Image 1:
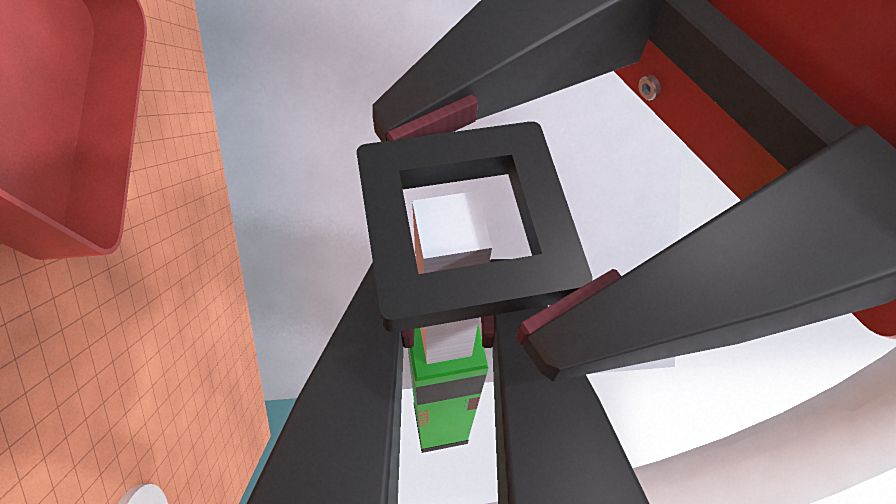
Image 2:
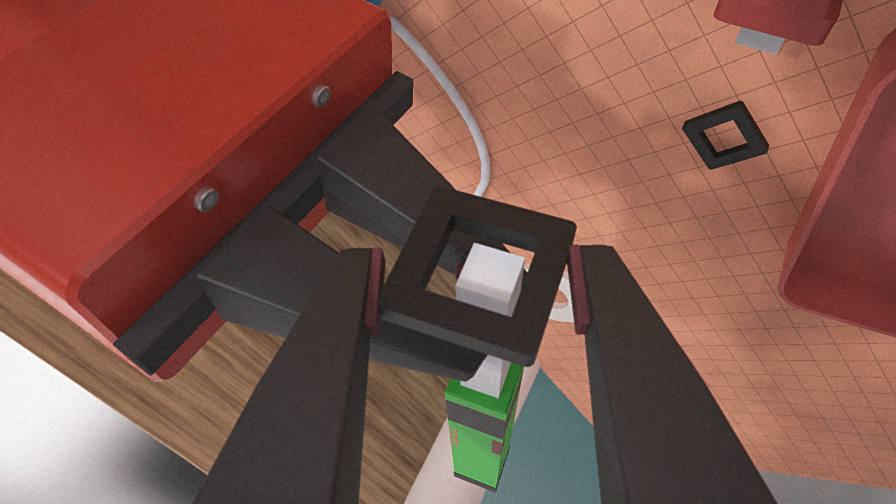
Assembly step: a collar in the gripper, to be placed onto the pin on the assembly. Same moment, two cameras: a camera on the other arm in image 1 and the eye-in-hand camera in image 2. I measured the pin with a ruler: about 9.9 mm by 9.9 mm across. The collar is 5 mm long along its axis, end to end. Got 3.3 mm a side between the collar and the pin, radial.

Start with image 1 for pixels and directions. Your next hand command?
It's lined up and straight, so slide it straight on.
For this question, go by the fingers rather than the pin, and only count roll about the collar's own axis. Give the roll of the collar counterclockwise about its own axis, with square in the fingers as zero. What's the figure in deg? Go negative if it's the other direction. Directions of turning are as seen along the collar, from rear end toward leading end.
-20
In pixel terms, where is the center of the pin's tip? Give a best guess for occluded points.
(451, 223)
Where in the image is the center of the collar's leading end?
(466, 228)
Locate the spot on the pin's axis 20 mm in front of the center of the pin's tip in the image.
(456, 132)
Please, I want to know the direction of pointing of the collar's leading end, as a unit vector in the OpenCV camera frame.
[-0.03, 0.47, 0.88]
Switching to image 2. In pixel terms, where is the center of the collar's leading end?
(479, 277)
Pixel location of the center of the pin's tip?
(490, 271)
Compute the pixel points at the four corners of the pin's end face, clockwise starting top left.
(474, 242), (525, 257), (508, 302), (455, 285)
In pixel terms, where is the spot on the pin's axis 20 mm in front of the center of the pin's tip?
(493, 202)
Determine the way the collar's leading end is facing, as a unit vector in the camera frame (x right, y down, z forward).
[0.05, 0.56, 0.83]
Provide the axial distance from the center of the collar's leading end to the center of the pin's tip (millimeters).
0 mm
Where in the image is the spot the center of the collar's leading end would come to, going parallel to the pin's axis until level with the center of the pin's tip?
(479, 277)
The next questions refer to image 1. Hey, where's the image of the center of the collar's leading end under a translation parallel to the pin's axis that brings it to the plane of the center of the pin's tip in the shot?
(466, 229)
